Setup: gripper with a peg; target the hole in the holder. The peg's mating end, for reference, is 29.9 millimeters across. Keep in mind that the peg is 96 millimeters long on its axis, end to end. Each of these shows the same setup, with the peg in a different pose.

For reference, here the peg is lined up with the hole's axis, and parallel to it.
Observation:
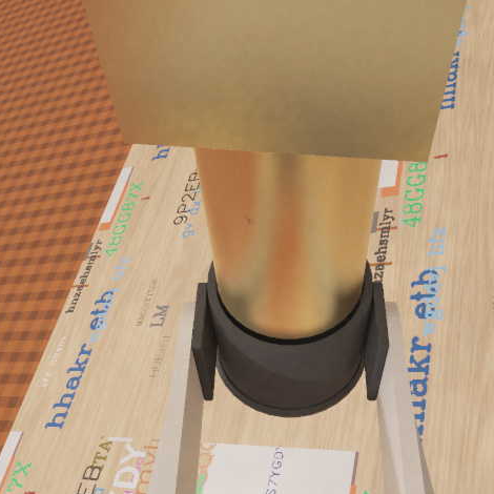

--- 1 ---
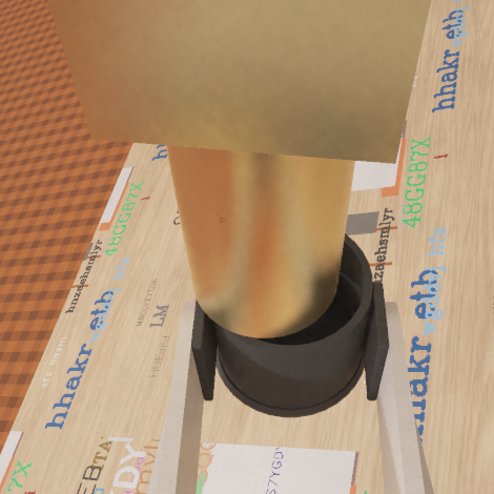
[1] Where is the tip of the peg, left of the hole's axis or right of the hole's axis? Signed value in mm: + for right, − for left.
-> -5.1

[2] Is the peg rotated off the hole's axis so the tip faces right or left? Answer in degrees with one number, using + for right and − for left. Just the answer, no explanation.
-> -1.3

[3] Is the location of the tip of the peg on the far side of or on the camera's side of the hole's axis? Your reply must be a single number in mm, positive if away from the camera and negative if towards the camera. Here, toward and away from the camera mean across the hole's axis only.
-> 0.2
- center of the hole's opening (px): (290, 280)
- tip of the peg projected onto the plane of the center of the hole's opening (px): (265, 280)

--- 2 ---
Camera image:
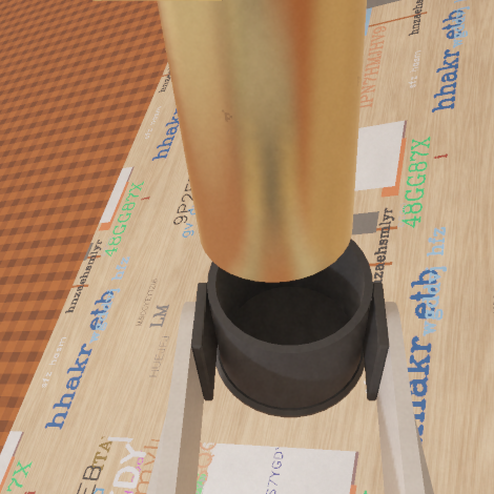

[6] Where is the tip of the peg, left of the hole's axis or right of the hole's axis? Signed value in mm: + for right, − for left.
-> -2.6

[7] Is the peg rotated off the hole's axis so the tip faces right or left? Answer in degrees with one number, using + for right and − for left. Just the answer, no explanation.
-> 1.0

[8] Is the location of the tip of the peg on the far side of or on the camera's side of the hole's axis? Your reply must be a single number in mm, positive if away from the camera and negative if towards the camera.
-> 4.1
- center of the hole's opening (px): (290, 280)
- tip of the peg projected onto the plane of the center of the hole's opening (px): (277, 264)

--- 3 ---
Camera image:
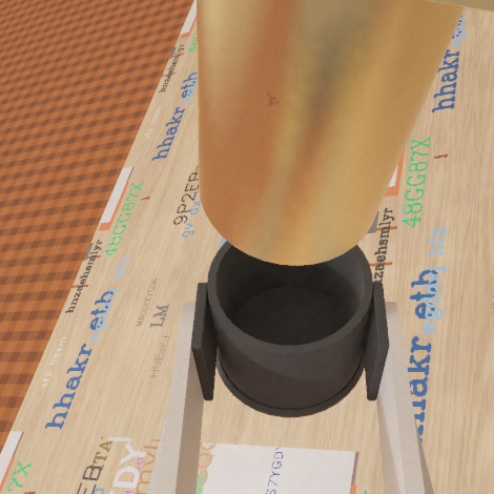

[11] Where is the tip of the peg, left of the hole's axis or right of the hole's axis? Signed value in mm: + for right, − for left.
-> -0.1

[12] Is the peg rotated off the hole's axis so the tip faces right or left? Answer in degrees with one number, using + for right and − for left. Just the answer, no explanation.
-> -7.0

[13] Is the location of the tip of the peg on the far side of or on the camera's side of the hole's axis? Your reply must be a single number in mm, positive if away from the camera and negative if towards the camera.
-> -2.4
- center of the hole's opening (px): (290, 280)
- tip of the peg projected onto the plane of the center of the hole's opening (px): (289, 289)

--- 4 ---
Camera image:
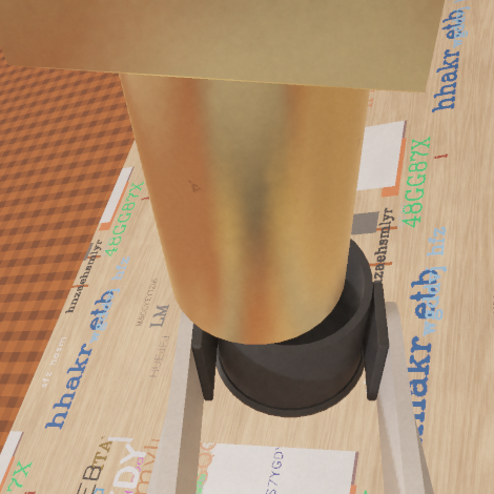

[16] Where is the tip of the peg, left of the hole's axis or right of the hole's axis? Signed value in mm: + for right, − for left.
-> -5.9

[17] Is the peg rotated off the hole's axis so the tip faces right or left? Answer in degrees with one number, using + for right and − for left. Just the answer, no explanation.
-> -0.7

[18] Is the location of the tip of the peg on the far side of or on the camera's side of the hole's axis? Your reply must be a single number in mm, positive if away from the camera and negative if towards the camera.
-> -11.5
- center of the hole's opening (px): (290, 280)
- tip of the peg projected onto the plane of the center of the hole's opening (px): (262, 329)

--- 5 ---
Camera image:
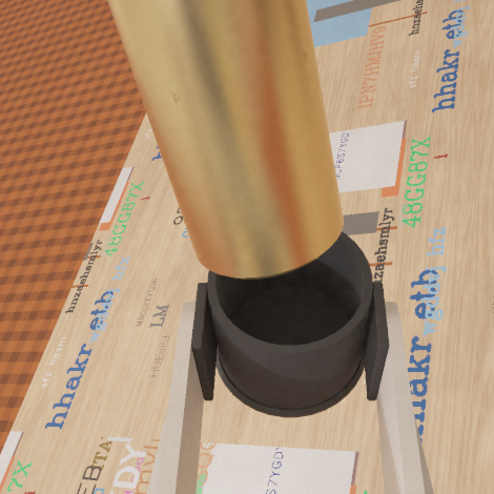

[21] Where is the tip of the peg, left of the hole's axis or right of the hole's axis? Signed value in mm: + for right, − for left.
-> -3.8

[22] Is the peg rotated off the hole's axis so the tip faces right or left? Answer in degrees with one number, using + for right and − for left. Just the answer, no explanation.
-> 10.4

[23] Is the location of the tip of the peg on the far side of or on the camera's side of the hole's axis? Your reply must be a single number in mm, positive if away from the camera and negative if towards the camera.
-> 3.7
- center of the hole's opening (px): (290, 280)
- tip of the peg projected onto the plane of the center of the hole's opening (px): (271, 266)

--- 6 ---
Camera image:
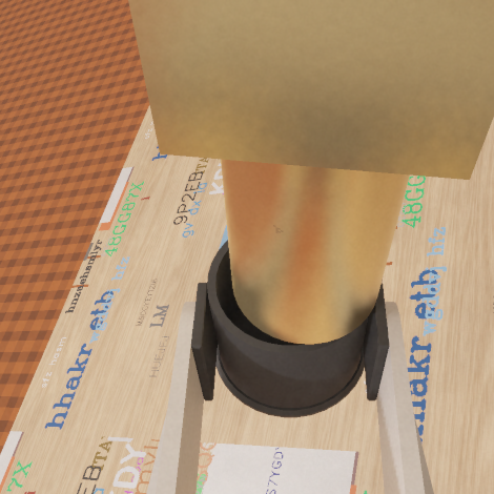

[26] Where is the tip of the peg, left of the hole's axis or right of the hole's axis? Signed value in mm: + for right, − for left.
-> 3.2

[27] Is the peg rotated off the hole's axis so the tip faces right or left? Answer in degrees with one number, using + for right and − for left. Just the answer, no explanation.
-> -1.7

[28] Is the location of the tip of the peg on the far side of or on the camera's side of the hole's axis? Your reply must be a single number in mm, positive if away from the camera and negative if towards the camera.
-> -1.1
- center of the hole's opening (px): (290, 280)
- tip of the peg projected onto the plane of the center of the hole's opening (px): (305, 284)

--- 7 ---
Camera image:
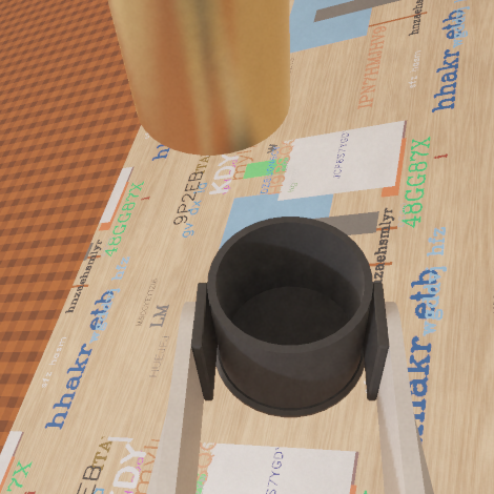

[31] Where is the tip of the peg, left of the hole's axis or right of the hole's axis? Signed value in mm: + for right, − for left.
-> -12.5

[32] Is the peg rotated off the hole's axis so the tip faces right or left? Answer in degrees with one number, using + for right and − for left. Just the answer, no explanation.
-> 0.0

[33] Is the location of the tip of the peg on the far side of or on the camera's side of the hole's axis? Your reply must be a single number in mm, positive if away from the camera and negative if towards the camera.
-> 25.9
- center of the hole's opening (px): (290, 280)
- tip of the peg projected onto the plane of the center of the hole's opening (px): (225, 191)
